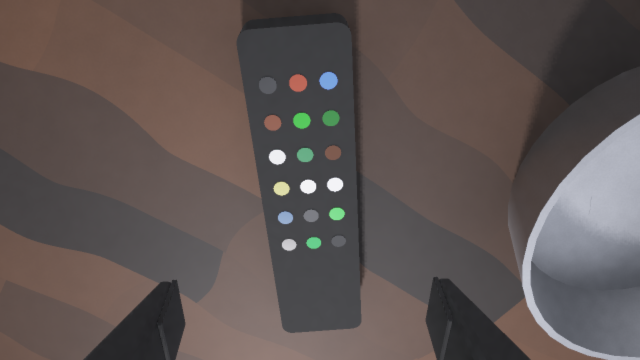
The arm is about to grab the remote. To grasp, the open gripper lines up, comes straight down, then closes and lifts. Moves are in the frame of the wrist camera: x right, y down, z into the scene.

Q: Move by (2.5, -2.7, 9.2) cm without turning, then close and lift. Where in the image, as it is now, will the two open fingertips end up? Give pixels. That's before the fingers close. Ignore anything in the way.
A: (292, 195) and (436, 195)

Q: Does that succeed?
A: No

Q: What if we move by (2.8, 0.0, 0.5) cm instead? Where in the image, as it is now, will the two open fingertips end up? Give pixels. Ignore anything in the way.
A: (281, 297) and (517, 294)

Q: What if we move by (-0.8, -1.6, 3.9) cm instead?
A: (192, 229) and (383, 227)

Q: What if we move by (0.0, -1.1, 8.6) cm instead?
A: (236, 230) and (386, 229)

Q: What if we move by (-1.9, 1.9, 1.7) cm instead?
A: (137, 347) and (356, 343)

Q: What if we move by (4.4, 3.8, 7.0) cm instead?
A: (331, 346) and (490, 344)
